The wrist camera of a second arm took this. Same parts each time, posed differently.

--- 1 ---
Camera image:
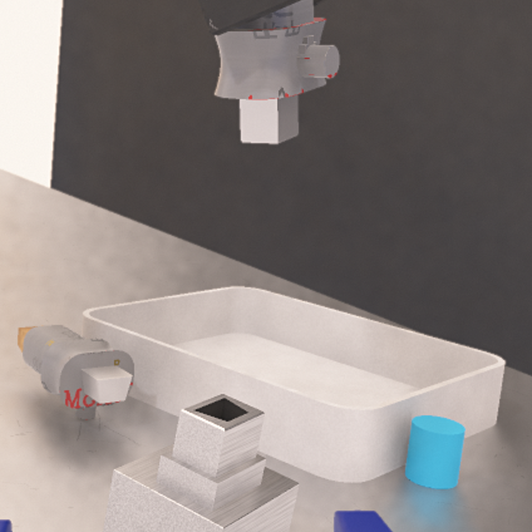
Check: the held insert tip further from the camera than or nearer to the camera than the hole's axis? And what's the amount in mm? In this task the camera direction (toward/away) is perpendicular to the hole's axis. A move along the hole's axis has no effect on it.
Further, 0.8 mm

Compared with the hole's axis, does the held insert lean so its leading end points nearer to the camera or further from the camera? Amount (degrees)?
Further, 6 degrees

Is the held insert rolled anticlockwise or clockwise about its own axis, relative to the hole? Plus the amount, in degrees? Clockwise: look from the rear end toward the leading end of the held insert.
Anticlockwise, 2 degrees

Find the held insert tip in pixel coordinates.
(272, 138)

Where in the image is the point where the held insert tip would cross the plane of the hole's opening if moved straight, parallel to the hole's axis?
(218, 408)

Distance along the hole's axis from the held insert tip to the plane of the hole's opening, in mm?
69.9 mm

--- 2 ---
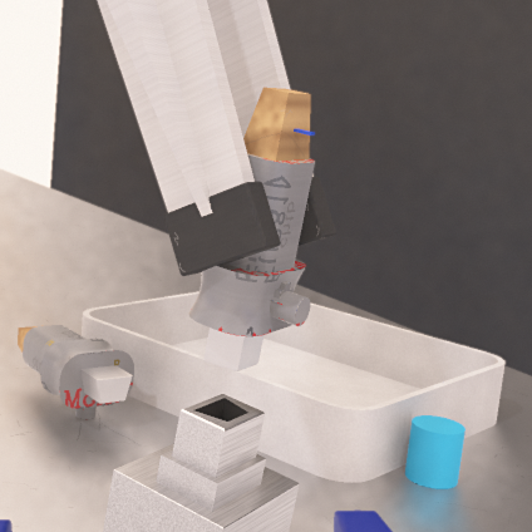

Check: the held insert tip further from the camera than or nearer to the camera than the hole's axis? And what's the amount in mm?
0.0 mm

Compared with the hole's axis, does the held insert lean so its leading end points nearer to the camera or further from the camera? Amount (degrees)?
0 degrees

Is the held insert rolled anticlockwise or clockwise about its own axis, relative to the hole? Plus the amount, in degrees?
0 degrees

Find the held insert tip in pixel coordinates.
(233, 362)

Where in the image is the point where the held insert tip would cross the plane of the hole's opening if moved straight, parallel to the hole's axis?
(223, 410)

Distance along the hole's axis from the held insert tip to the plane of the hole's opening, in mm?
13.1 mm

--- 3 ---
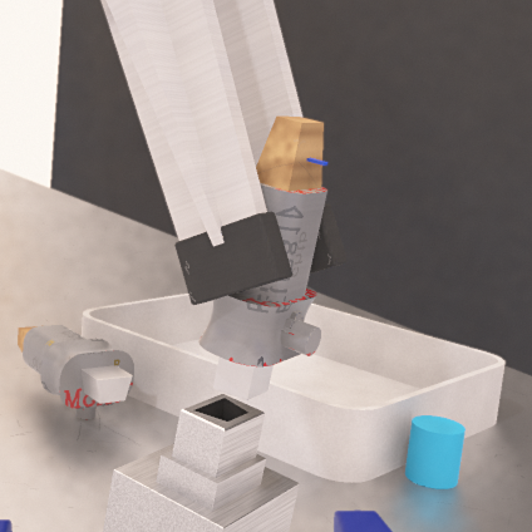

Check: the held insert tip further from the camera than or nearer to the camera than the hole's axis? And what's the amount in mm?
Nearer, 2.2 mm

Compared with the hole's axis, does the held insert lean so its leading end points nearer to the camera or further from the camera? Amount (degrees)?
0 degrees

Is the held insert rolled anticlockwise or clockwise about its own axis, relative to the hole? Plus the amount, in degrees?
0 degrees

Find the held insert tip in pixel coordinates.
(242, 389)

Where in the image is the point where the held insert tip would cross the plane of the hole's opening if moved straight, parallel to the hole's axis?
(237, 416)

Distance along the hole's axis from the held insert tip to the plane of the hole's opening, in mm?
7.4 mm

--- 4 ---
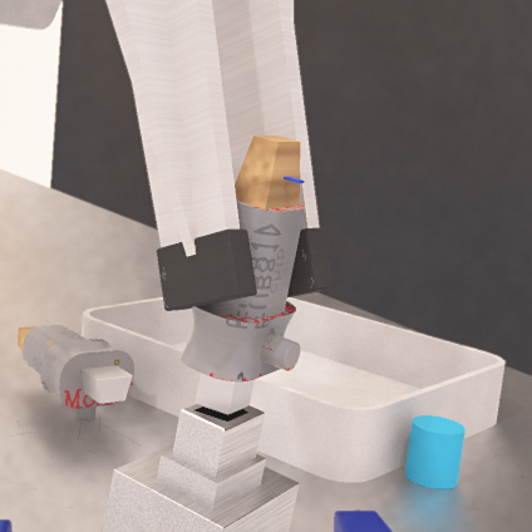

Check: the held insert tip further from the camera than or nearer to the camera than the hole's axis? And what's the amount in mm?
0.0 mm

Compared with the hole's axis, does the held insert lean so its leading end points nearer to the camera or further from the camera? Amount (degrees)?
0 degrees

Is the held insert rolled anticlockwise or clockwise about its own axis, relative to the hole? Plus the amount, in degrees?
0 degrees

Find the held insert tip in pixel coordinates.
(224, 404)

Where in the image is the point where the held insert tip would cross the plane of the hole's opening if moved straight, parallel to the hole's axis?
(223, 410)

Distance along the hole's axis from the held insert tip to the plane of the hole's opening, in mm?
1.7 mm

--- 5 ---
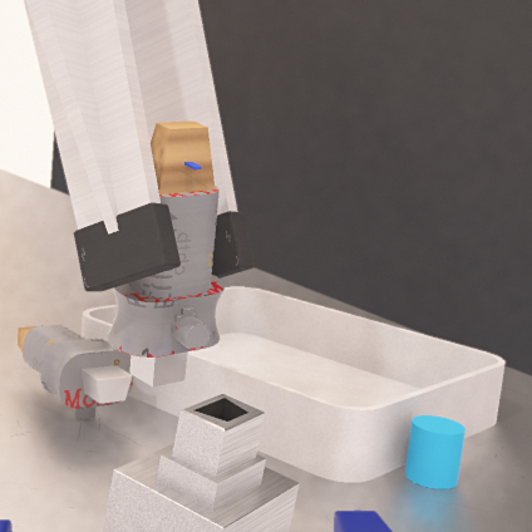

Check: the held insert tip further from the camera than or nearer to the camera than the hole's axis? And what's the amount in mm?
Further, 11.7 mm

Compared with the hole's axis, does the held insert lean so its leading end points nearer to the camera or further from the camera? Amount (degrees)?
Further, 6 degrees

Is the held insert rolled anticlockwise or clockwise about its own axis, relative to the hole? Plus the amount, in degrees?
Clockwise, 23 degrees

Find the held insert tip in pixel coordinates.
(160, 376)

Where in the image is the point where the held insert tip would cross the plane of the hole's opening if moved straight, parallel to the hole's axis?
(160, 380)

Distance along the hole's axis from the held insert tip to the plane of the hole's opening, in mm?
0.9 mm

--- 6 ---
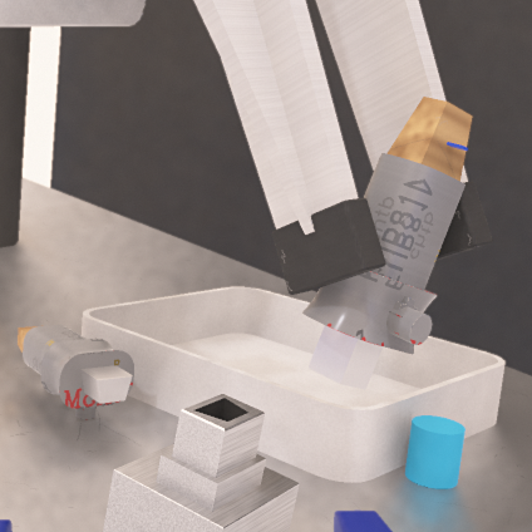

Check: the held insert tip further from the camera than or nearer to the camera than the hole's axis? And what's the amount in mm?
Nearer, 9.8 mm

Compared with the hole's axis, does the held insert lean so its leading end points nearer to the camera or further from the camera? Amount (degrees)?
Nearer, 11 degrees

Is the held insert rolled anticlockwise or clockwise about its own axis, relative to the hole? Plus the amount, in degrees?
Clockwise, 17 degrees

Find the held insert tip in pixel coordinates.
(339, 379)

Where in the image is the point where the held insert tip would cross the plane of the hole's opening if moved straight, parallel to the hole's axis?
(323, 450)

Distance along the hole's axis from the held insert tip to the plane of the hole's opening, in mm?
18.3 mm
